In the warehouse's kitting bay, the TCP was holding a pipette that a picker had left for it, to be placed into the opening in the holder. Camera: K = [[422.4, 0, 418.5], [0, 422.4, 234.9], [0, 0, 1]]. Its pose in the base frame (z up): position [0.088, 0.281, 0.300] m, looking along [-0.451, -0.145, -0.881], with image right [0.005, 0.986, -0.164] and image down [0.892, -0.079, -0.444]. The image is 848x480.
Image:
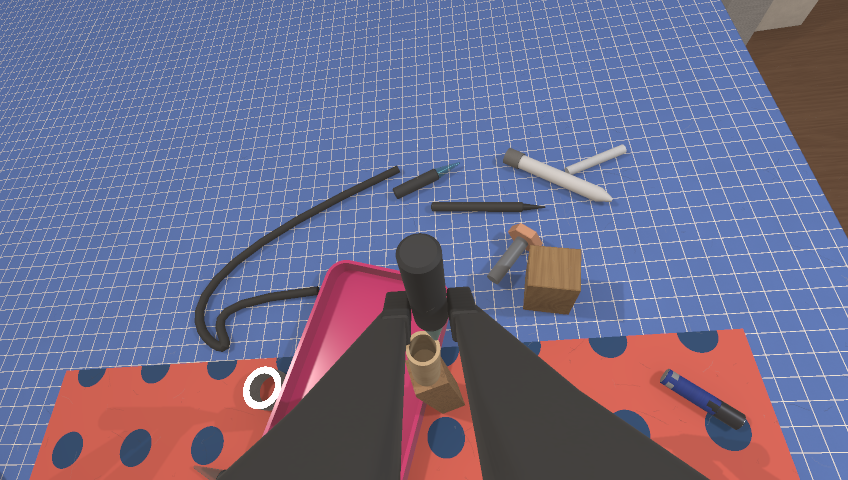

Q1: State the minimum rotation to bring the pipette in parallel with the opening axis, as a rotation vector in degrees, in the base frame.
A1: [-3, 2, 0]

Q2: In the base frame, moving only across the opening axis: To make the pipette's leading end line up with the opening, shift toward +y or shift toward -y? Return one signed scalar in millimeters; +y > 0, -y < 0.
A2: -4.6

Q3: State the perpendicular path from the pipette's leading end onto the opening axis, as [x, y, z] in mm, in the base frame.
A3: [1.7, -4.6, 0.6]

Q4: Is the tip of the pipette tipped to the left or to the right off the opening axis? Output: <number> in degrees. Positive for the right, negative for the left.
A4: 3

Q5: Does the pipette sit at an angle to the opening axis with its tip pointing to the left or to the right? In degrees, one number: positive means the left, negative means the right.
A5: -3

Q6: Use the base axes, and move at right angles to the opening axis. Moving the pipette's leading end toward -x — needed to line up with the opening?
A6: No

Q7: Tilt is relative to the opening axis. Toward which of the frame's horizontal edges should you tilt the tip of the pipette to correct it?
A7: Toward the top edge

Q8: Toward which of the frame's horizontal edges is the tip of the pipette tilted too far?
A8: Toward the bottom edge

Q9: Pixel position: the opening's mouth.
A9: (422, 348)

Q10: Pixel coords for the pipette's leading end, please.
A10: (435, 338)

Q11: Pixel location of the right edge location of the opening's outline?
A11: (436, 347)

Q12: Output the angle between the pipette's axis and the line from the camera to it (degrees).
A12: 18

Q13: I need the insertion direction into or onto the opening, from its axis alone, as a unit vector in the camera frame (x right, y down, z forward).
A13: [0.04, 0.49, 0.87]

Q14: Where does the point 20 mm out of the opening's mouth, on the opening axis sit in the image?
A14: (420, 331)

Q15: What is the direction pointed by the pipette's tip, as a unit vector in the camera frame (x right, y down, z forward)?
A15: [0.10, 0.52, 0.85]

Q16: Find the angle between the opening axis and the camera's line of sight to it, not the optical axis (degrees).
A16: 14

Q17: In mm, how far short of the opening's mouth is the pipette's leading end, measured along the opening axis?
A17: Unclear from nearly end-on: about 0 to 13 mm. A side view would settle it.

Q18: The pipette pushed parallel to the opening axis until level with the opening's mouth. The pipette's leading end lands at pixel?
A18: (435, 342)
